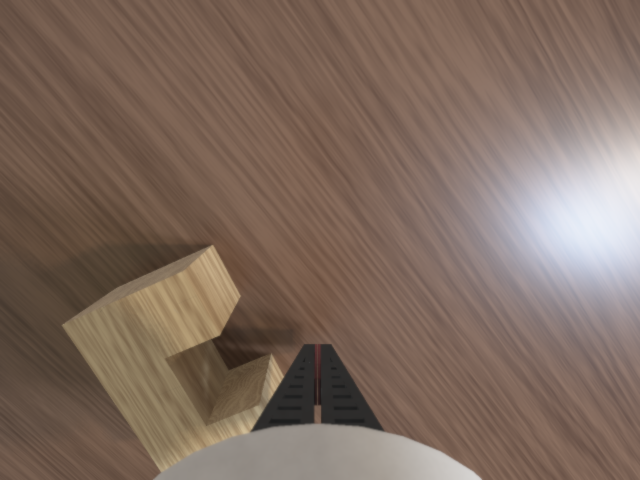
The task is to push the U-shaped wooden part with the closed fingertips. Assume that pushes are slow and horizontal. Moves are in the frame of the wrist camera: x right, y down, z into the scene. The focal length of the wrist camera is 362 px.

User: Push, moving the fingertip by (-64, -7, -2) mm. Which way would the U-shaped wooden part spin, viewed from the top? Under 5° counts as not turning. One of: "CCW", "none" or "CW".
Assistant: CCW
